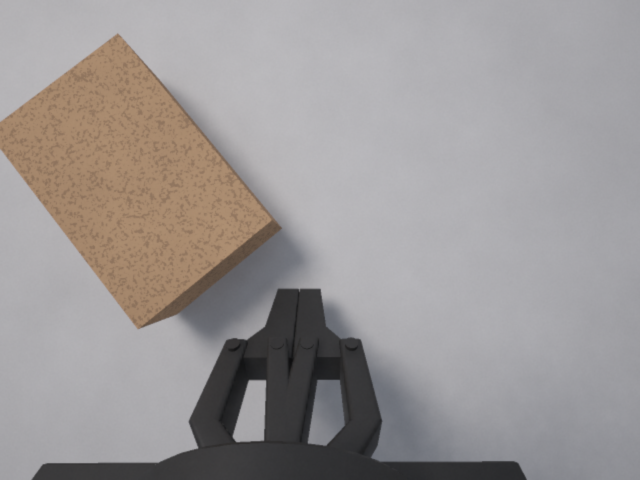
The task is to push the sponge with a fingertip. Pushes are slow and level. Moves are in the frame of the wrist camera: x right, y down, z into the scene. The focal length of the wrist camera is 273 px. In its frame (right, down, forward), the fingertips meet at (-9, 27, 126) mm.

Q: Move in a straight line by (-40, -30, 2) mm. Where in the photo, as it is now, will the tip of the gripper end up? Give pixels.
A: (214, 234)

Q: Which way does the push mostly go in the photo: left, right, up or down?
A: left

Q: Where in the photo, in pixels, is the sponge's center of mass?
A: (149, 185)

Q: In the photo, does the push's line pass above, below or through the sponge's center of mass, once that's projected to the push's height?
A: Through it

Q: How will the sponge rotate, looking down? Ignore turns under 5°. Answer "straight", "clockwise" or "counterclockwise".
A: straight
